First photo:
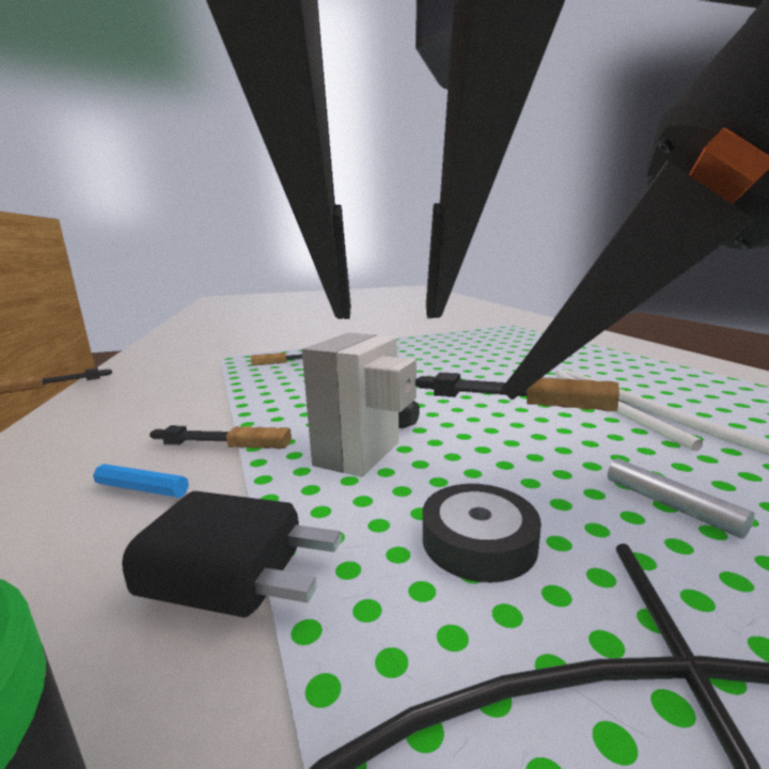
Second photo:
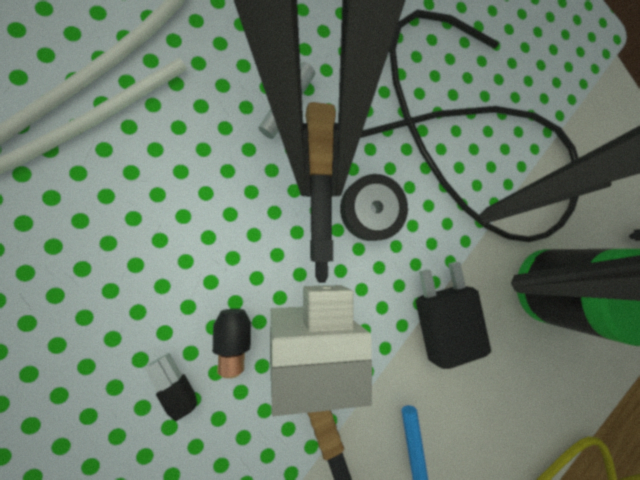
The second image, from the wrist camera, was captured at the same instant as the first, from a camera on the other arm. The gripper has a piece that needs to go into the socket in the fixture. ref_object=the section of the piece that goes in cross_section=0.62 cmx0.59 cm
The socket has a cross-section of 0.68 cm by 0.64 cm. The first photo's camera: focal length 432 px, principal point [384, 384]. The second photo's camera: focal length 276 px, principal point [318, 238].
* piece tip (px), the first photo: [416, 382]
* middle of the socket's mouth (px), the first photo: [408, 385]
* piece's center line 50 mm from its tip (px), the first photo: [528, 390]
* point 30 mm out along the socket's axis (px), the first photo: [471, 393]
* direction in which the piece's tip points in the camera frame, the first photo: [-0.90, -0.07, 0.43]
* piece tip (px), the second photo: [321, 282]
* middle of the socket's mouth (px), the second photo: [326, 288]
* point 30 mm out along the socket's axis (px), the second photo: [326, 225]
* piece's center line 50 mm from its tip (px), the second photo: [321, 176]
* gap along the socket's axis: 3 mm
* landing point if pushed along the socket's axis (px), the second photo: [321, 288]
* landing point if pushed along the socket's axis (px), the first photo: [410, 381]
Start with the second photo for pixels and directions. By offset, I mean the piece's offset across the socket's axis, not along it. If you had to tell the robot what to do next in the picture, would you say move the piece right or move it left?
I'd say move it right.
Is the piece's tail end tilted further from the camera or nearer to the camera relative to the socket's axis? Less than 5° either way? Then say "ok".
ok
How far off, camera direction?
1 mm too close to the camera.
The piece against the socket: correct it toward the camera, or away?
away
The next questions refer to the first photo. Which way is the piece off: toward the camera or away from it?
Away from the camera, 2 mm.
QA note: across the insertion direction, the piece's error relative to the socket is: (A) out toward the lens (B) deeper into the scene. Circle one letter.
B
